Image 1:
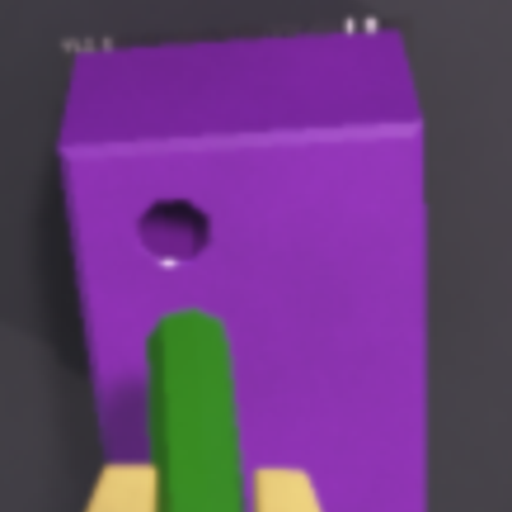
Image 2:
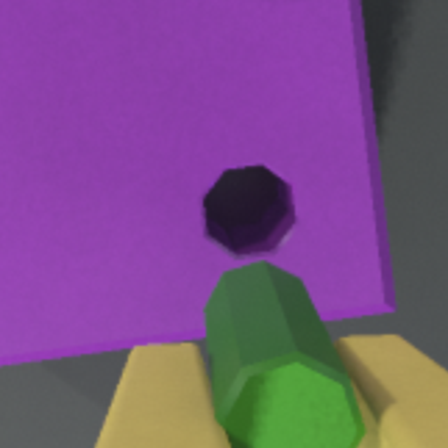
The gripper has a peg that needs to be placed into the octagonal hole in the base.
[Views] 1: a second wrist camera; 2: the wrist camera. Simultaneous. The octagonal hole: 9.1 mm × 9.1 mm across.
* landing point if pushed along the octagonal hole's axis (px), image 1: (191, 206)
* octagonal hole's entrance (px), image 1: (173, 232)
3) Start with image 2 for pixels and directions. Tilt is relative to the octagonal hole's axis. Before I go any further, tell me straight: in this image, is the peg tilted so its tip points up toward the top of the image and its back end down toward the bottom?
No
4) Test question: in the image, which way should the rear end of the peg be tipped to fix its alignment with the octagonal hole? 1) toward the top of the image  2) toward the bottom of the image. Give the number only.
2
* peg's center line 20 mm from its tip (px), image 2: (269, 350)
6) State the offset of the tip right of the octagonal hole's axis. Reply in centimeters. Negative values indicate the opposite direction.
-0.21
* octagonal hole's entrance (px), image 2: (249, 210)
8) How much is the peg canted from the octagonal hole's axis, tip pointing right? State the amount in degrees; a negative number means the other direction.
4
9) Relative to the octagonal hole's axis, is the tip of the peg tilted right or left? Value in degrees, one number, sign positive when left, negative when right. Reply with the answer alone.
-4
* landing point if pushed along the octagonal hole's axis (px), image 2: (228, 249)
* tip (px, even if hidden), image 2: (258, 312)
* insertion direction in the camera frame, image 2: [0.07, -0.20, 0.98]
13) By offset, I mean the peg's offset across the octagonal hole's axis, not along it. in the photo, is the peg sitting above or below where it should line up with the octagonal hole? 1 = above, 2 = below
2
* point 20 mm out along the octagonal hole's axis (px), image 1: (169, 318)
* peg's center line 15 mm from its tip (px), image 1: (193, 427)
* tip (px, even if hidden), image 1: (188, 338)
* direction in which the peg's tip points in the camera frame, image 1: [-0.06, -0.58, 0.81]
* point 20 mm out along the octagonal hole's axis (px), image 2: (271, 246)
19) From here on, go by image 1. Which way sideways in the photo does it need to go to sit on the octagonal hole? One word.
left
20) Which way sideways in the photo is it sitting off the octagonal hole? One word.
right
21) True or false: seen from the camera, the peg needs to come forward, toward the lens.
False
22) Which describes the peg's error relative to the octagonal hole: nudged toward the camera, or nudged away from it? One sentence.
It's nudged toward the camera.
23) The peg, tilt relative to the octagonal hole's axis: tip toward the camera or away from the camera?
toward
